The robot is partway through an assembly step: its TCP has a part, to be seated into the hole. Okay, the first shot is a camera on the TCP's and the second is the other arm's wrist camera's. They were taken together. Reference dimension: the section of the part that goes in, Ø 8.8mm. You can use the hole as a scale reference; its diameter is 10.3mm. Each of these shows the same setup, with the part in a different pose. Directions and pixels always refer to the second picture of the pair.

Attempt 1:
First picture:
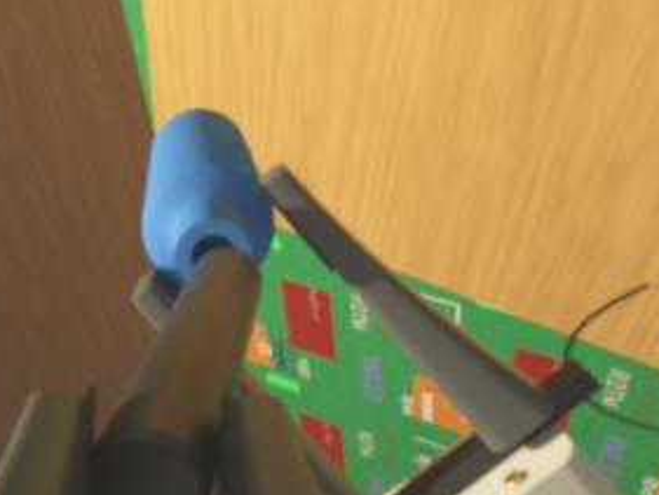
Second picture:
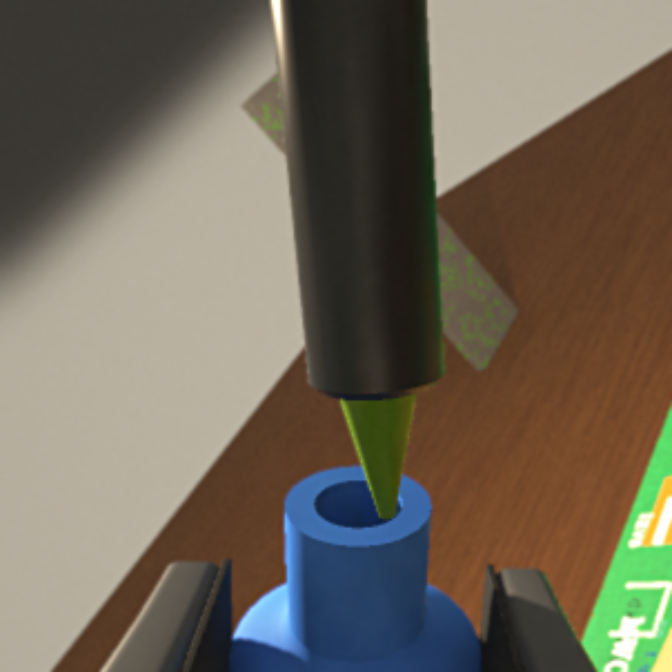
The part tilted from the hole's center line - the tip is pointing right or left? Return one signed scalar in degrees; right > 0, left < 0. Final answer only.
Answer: 5
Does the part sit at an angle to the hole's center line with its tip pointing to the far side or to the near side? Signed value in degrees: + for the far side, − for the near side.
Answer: -9
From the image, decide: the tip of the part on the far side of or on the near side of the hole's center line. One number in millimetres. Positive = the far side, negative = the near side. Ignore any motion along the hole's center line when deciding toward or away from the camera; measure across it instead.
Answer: -4
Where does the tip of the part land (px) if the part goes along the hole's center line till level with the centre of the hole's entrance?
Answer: [386, 521]

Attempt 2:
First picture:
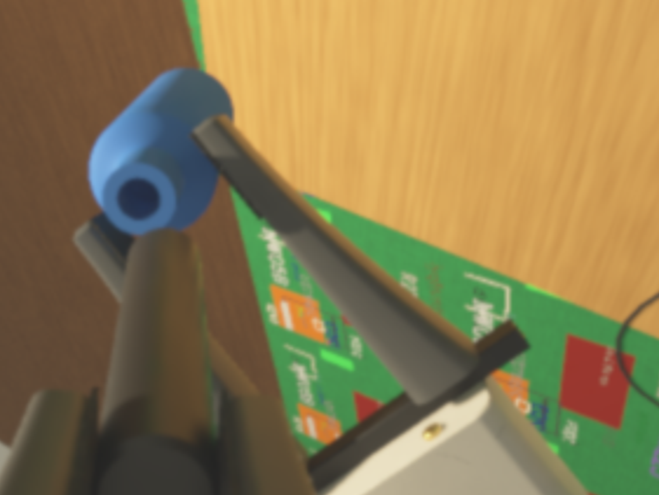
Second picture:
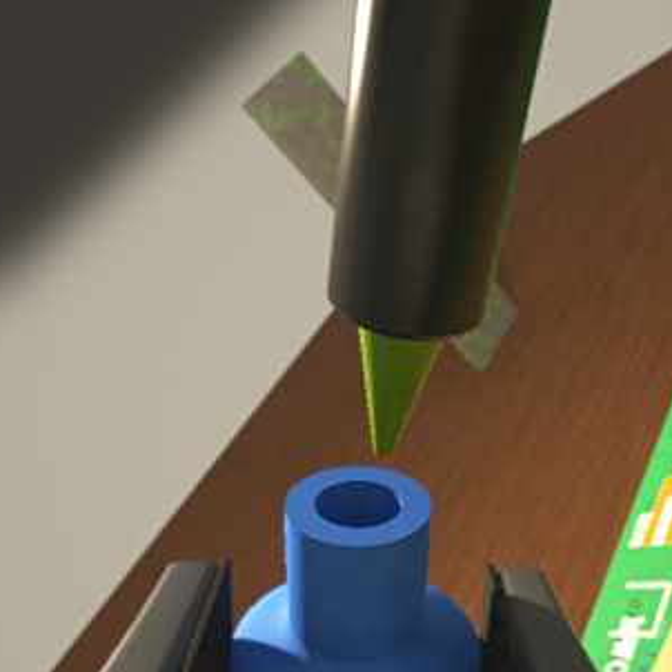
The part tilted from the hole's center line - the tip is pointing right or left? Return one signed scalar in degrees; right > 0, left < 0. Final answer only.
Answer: -6
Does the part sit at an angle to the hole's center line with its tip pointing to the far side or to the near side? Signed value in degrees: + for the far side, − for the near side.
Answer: 4
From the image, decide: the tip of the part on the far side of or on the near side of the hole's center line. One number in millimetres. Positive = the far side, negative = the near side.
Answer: -9
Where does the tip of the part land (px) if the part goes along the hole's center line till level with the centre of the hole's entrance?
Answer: [380, 547]
